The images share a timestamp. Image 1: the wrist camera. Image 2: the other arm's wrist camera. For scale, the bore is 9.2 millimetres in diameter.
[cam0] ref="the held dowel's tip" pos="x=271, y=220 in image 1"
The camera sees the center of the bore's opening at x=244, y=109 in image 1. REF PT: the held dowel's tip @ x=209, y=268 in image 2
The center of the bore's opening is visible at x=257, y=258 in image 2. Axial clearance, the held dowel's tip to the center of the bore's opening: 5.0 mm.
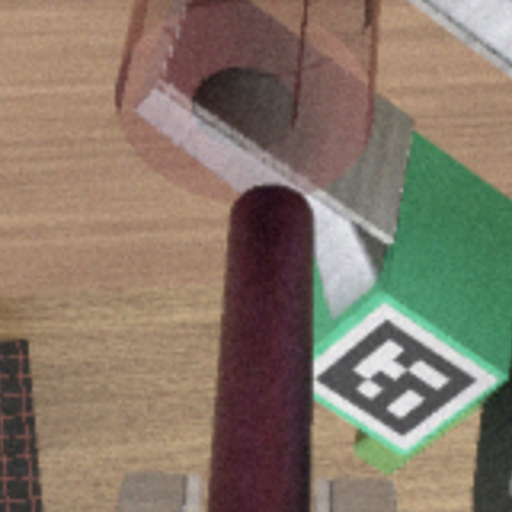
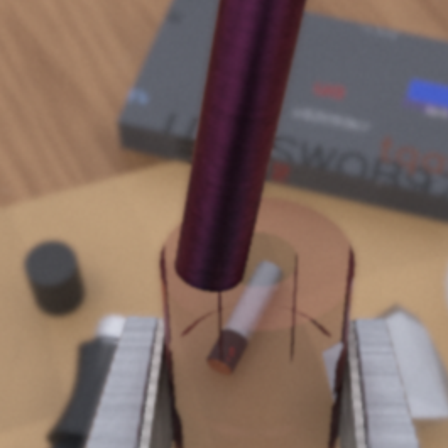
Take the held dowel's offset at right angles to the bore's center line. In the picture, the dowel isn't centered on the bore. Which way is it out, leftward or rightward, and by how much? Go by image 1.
Rightward, 3 mm
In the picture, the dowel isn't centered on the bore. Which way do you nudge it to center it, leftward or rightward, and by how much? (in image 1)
Leftward, 3 mm
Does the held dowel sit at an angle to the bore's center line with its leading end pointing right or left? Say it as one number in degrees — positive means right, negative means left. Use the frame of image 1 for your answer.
-2
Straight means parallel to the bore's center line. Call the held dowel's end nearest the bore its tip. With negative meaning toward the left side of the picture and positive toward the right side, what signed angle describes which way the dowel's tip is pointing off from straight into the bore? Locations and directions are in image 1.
-2°
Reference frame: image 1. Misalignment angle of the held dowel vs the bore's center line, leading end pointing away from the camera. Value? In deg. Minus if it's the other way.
10
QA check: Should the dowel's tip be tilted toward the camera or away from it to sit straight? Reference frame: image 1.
The tip should be tilted 10° toward the camera.
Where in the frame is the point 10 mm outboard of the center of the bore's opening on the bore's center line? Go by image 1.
x=234, y=186
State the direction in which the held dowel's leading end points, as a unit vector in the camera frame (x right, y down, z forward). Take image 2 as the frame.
[-0.19, 0.77, 0.61]
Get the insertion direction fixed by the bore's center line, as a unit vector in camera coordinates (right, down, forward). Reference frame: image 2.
[-0.02, 0.74, 0.67]
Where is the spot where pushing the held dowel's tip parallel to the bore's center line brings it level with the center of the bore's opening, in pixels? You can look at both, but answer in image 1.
x=276, y=181
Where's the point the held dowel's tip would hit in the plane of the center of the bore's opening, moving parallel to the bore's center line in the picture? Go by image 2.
x=210, y=302
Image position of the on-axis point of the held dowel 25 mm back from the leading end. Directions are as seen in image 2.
x=251, y=57
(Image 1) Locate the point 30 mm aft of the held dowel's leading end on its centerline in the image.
x=262, y=439
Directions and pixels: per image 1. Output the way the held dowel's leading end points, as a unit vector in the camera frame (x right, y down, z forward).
[0.03, -0.59, 0.81]
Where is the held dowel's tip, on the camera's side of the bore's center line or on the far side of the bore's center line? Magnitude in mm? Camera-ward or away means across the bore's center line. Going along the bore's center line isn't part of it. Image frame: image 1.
Far side, 8 mm
